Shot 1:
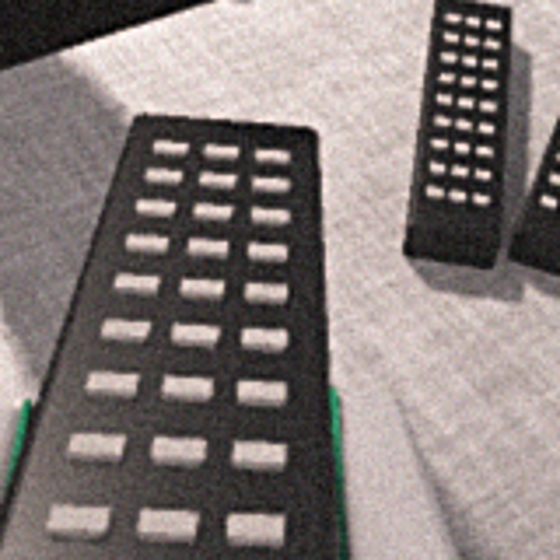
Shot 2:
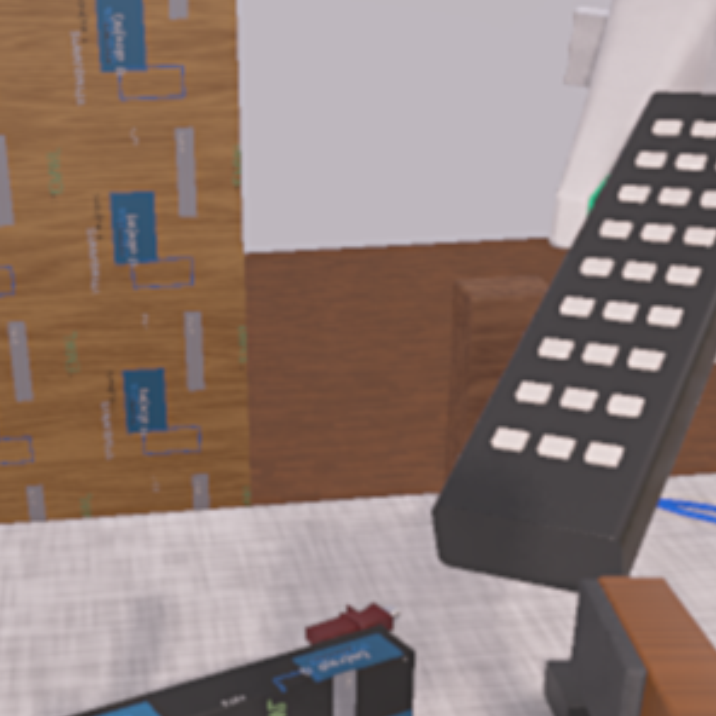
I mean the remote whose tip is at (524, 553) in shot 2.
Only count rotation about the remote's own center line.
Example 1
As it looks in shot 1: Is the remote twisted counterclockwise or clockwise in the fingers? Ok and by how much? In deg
Clockwise, 6.6°
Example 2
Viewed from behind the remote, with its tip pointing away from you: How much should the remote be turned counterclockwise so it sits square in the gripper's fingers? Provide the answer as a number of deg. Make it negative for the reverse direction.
6.6
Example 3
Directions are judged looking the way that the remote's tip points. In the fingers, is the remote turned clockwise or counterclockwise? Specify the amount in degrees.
Clockwise, 6.6°
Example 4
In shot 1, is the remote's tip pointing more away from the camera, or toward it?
Away
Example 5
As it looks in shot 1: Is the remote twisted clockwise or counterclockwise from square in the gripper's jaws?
Clockwise
